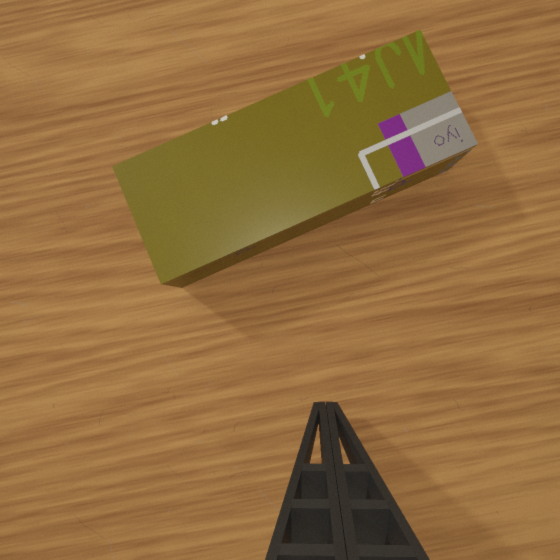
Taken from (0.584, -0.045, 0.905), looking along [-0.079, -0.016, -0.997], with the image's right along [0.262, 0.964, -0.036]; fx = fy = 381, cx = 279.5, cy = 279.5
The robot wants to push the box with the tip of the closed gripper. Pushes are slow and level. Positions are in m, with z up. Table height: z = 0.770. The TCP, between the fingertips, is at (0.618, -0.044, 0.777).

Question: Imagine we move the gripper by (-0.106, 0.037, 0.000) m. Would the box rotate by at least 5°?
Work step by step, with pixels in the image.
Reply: The push goes from (325, 408) to (345, 78).
In the image, it goes mostly up.
The center of mass is at (292, 168).
The push's line passes right of the center of mass.
Pushing up, right of the center of mass, turns it counterclockwise.
Answer: Yes
